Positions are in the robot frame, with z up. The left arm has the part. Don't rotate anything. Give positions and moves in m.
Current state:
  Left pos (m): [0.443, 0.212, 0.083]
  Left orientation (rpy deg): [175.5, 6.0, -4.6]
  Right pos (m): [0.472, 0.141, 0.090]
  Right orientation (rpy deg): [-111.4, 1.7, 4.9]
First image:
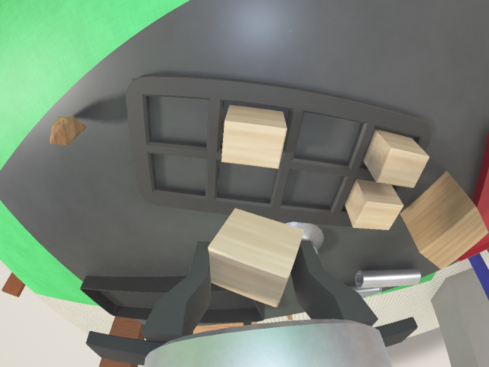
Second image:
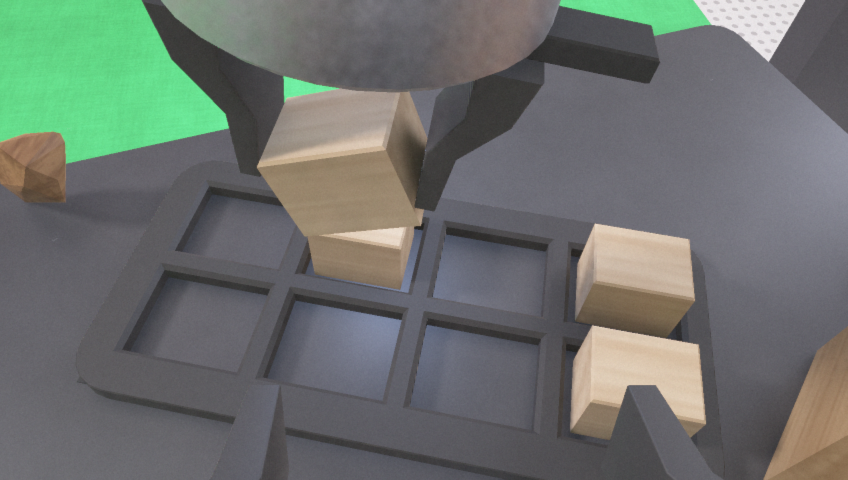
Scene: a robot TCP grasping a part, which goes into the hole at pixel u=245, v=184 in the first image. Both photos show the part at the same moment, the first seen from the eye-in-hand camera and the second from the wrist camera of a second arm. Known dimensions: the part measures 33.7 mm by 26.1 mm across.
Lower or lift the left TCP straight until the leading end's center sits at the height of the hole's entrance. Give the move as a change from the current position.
[0.000, 0.000, -0.062]
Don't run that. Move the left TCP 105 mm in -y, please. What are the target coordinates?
[0.443, 0.107, 0.083]
